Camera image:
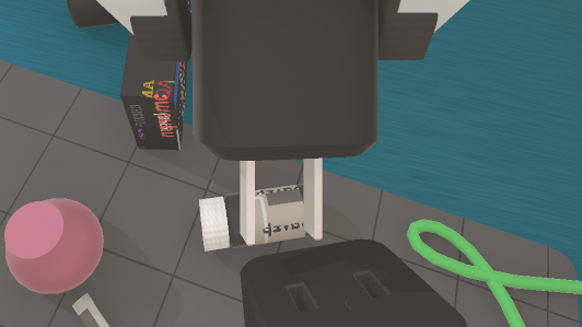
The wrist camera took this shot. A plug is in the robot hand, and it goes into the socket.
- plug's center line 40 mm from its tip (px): (280, 24)
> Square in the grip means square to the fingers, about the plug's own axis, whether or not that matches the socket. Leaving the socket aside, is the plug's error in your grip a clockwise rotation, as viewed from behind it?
No
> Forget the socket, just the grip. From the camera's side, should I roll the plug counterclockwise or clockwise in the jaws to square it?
clockwise
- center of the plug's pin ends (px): (280, 237)
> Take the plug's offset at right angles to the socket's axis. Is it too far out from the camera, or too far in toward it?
Too far out from the camera, 6.6 mm.
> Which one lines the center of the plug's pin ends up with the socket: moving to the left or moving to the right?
right
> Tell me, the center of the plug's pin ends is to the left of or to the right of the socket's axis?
left
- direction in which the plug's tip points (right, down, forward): [0.00, 1.00, 0.01]
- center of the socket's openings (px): (336, 289)
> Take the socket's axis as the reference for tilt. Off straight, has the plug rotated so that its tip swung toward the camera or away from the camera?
Toward the camera
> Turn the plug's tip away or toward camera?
away
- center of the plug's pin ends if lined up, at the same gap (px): (334, 252)
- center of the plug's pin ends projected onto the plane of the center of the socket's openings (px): (283, 271)
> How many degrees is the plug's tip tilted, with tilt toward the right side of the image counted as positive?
-4°
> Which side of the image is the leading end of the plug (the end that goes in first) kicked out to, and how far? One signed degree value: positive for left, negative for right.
4°
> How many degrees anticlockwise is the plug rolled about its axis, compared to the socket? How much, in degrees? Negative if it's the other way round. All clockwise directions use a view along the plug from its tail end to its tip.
1
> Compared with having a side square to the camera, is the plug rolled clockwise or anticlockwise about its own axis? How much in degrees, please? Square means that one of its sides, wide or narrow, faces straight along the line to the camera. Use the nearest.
anticlockwise, 16°
